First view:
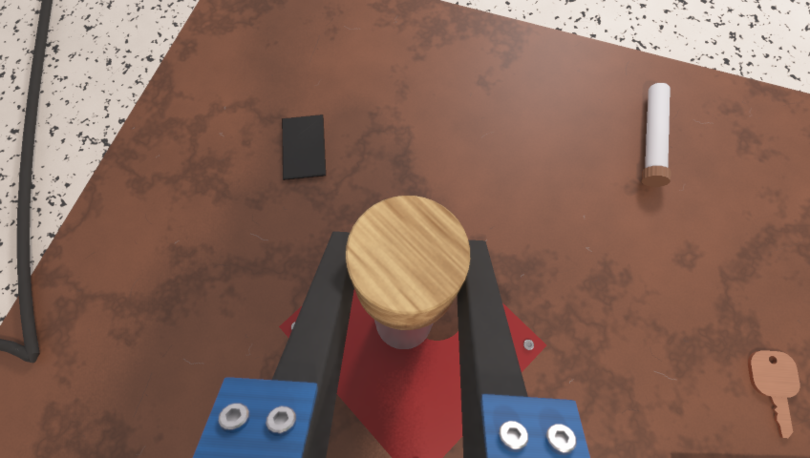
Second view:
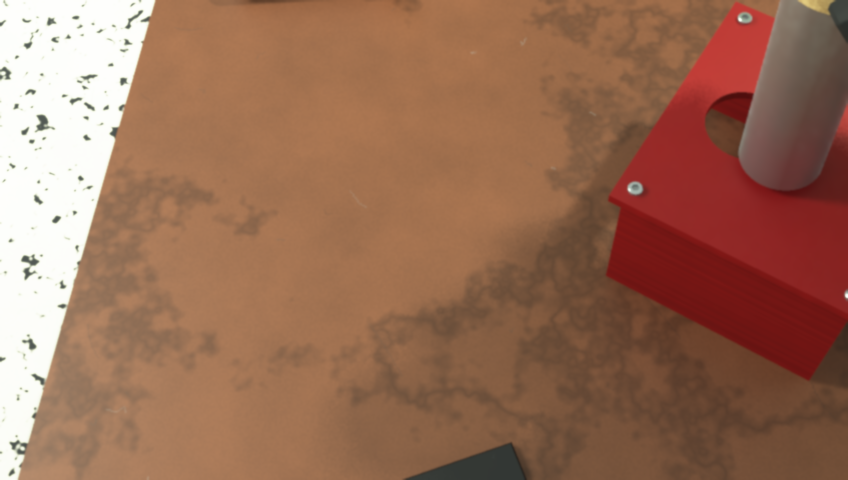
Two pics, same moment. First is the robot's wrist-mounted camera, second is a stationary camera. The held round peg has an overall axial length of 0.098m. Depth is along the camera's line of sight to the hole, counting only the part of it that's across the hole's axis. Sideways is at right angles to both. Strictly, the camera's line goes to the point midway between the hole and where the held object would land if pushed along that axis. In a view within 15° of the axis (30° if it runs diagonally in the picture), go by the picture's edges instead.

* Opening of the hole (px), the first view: [436, 311]
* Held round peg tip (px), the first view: [403, 320]
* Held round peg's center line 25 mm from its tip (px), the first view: [404, 309]
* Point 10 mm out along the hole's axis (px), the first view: [437, 307]
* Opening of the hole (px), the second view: [747, 125]
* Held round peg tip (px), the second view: [780, 156]
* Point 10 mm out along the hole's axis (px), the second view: [754, 104]
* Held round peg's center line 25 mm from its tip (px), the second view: [799, 101]
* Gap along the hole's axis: 2 mm
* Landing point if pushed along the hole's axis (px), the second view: [779, 160]
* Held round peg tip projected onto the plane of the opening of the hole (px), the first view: [403, 321]

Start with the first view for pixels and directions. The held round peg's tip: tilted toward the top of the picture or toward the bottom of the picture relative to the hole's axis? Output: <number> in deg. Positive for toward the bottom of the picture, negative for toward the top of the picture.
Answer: 1

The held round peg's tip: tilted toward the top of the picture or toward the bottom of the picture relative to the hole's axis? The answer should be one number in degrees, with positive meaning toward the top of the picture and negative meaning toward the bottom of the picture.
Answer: -1

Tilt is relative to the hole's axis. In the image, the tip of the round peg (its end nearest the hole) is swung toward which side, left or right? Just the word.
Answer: left

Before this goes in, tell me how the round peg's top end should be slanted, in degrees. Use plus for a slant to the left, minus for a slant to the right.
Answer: +3°

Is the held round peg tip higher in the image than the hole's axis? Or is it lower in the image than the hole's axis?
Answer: Lower

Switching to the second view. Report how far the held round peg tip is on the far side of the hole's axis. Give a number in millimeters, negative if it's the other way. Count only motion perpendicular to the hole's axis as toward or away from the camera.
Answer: -8
